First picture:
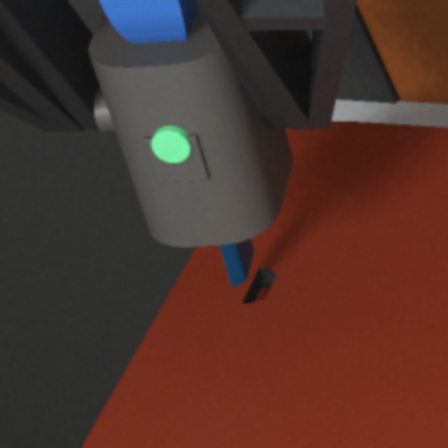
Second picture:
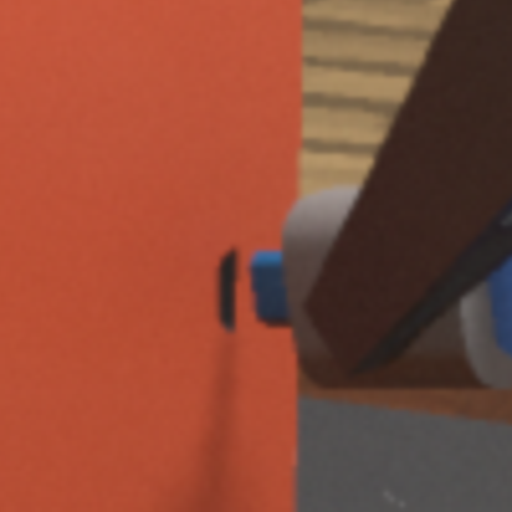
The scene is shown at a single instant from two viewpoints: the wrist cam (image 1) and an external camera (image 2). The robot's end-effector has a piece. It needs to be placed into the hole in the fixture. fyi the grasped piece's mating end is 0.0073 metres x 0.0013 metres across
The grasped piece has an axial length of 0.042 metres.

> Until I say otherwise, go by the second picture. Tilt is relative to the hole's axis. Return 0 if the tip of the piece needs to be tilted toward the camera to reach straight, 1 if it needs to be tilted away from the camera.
1
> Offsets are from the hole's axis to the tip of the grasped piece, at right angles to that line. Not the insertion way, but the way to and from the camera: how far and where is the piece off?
1.4 mm too far from the camera
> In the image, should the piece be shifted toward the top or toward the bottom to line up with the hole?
Toward the bottom
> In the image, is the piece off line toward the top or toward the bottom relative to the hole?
Toward the top
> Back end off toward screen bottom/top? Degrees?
Toward screen top, 12°
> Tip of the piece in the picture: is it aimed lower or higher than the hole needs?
lower
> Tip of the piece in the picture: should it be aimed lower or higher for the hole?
higher
